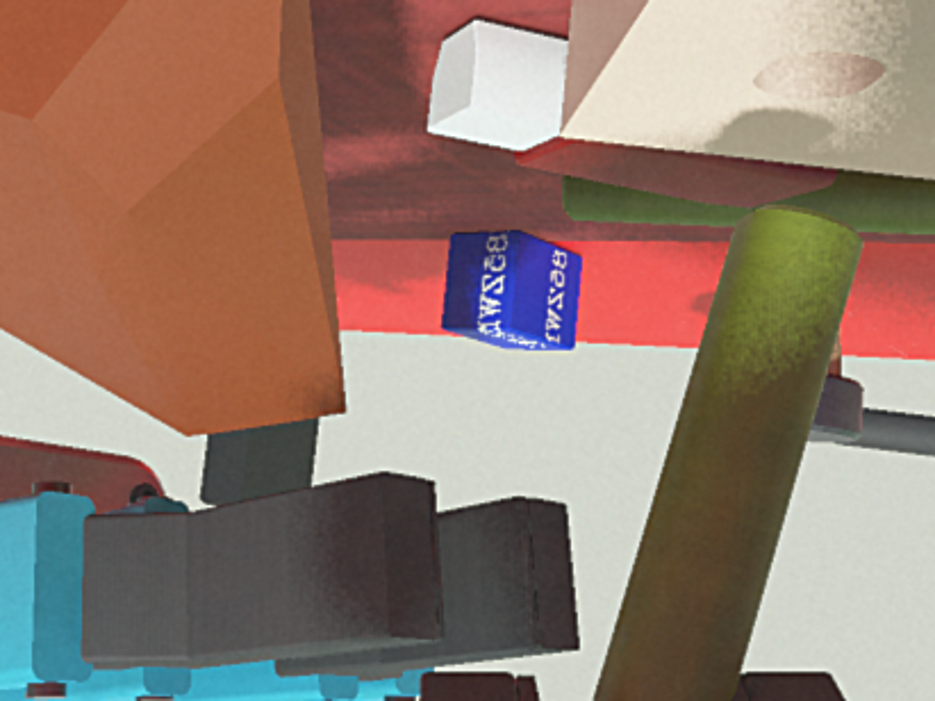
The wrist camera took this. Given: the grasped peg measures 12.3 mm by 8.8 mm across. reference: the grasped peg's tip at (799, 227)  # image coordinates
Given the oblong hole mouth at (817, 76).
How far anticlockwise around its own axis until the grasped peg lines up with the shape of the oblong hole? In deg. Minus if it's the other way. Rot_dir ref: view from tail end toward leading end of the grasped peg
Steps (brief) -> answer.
Across its leading end, its midline runs from (754, 211) to (845, 242)
Matched to the oblong hole, that would run from (753, 212) to (846, 242)
So it's rolled about 1° clockwise
So: 1
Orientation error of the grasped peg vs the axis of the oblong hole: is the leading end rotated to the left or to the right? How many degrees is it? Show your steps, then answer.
Leading end at (799, 227)
30 mm back along its center line: (693, 589)
If it were straight, that would be at (774, 607)
The difference has a component of 81.6 px to the left
At about 13.67 px/mm, that's 81.6 / 13.67 = 6.0 mm
Its tail end leans asin(6.0 / 30) = 12° that way, so its leading end points to the right
So: 12° right
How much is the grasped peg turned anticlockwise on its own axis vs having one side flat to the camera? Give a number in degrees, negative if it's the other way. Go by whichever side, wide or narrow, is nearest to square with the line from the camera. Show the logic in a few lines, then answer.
Across its leading end, its midline runs from (754, 211) to (845, 242)
Square to the camera, that would run from (751, 214) to (848, 239)
So it's rolled about 15° clockwise
So: -15
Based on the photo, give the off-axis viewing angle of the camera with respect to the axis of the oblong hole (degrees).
72
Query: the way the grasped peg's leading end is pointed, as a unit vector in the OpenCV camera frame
[0.33, -0.93, 0.15]
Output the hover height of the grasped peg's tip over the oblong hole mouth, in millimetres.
13.3
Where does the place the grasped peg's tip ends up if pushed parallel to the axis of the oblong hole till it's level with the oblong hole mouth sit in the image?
(810, 68)
